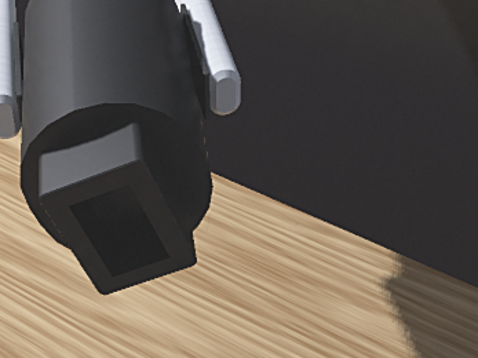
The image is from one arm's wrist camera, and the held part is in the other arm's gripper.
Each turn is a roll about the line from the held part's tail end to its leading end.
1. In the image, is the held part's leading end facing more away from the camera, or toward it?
Toward
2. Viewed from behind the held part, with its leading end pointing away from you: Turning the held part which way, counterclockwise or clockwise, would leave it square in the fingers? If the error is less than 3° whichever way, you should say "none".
Counterclockwise
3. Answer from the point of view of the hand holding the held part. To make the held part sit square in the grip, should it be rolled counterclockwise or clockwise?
Counterclockwise
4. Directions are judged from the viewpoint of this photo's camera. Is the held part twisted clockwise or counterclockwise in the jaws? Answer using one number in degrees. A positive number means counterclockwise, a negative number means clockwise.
20
